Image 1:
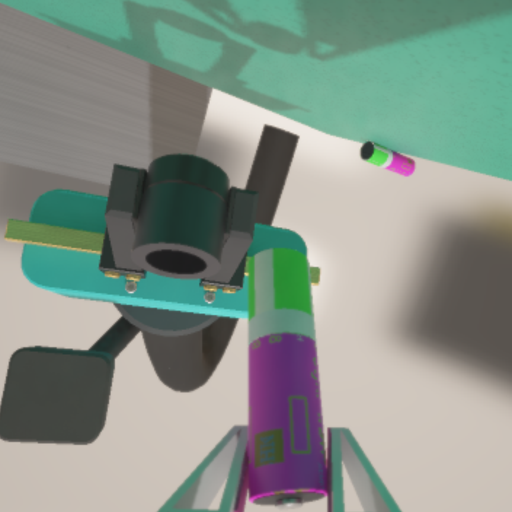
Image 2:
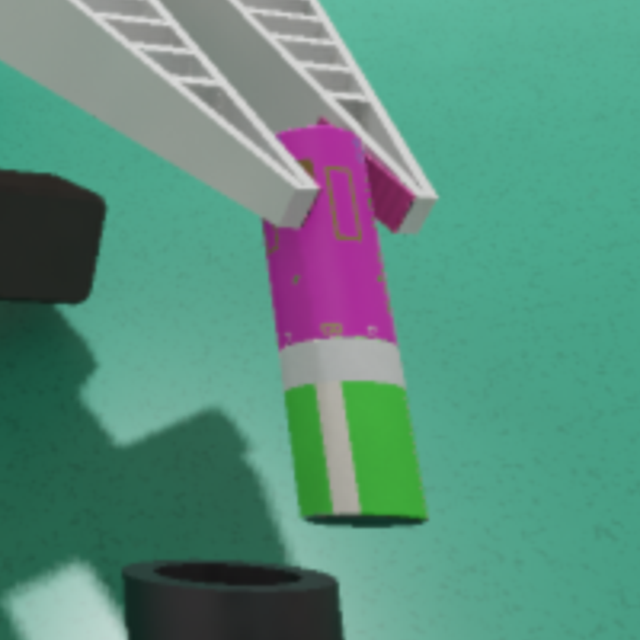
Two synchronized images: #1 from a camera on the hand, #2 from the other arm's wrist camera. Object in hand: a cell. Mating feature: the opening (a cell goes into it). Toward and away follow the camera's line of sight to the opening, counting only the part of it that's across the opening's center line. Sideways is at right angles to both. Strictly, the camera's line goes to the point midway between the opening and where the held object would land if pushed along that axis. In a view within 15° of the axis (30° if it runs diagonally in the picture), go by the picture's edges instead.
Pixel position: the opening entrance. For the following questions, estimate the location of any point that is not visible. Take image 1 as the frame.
(176, 262)

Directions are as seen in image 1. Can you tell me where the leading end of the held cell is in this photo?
(278, 264)

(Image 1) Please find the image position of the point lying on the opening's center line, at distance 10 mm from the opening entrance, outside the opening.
(170, 300)

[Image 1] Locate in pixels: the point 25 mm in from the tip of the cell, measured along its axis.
(283, 366)

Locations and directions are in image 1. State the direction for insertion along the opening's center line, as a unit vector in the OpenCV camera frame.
[0.02, -0.92, 0.40]

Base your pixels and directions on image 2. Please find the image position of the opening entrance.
(226, 573)

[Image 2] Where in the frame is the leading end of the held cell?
(363, 522)

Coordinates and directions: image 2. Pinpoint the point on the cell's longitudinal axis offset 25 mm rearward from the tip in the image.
(332, 319)

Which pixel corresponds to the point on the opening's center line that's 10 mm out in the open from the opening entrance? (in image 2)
(217, 474)

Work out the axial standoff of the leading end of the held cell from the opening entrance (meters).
0.0035

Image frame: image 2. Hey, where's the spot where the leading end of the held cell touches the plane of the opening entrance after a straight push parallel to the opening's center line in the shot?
(367, 553)

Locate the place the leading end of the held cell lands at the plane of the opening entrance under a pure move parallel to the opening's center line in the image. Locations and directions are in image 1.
(279, 251)

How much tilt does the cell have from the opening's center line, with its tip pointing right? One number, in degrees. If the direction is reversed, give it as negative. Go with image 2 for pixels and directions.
1.3

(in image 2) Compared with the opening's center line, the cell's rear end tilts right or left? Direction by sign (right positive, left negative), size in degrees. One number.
-1.3

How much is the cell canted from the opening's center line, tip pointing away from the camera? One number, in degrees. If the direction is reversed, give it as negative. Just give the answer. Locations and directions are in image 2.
-10.8

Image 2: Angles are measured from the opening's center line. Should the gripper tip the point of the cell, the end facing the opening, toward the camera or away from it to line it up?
Away from it

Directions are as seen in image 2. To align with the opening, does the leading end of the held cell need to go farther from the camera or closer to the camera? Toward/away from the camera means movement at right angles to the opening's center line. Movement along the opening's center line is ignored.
closer

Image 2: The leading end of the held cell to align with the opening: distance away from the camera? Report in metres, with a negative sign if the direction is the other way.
-0.0232

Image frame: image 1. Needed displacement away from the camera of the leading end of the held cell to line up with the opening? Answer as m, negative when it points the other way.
0.0135

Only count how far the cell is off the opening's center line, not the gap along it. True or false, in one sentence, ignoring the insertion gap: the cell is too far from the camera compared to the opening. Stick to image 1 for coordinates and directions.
False, it is not too far from the camera.
